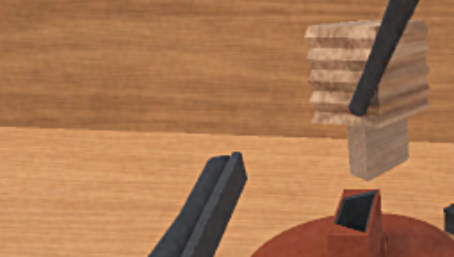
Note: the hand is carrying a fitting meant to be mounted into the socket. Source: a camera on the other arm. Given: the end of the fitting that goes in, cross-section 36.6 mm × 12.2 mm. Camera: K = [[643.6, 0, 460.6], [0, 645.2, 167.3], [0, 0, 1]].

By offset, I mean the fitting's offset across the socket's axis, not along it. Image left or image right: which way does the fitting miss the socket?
Image right
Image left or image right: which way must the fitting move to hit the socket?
Image left
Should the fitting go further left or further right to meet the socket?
left
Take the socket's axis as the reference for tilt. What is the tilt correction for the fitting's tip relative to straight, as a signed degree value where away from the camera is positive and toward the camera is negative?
+8.3°
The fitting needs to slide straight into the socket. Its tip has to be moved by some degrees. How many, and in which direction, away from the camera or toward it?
8.3 degrees, away from the camera.
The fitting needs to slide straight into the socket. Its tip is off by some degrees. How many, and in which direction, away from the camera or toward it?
8.3 degrees, toward the camera.
